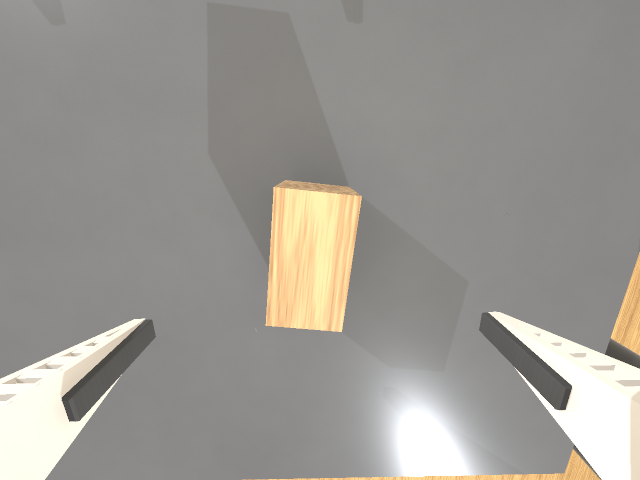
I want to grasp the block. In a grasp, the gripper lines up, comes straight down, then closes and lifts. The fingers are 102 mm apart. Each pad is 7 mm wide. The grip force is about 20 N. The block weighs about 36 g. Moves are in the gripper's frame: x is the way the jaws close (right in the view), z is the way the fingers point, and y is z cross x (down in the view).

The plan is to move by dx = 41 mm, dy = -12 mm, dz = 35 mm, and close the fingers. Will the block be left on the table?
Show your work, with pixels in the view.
Open fingertips: (292, 251) and (530, 247)
Their height above the table: 21 mm
Way in: a finger hits the block at (284, 271).
Answer: Yes

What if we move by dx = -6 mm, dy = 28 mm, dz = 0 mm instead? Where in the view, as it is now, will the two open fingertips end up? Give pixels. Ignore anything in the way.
(152, 400) and (450, 393)

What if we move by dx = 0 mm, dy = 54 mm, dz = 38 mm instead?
(217, 376) and (420, 372)
